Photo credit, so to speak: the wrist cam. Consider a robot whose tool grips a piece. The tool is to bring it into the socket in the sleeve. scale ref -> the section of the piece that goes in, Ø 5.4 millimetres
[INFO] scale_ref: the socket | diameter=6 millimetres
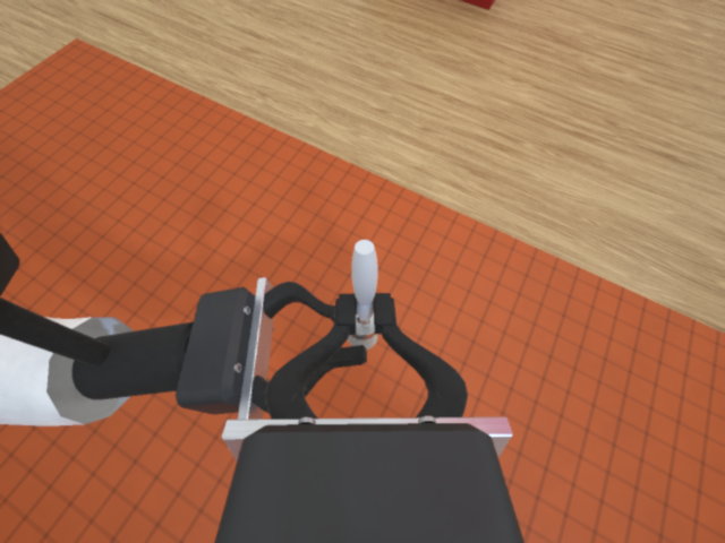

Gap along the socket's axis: 1.5 mm
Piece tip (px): (365, 322)
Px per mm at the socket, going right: 1.9
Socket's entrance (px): (362, 319)
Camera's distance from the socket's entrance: 17.1 cm
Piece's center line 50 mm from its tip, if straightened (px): (366, 270)
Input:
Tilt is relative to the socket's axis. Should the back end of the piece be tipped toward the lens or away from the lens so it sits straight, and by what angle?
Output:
Toward the lens, 5°
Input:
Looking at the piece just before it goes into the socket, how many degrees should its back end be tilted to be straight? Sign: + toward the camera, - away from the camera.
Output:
+5°
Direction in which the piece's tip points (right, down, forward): [0.01, 0.61, 0.79]
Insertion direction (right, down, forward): [0.00, 0.54, 0.84]
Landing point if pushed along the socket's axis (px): (365, 323)
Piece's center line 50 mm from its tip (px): (364, 261)
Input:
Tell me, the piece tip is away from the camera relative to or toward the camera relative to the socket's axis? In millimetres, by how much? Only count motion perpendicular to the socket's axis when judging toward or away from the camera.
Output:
Toward, 2.5 mm
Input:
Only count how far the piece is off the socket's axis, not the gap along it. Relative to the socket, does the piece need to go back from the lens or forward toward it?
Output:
Back from the lens, 2.5 mm.
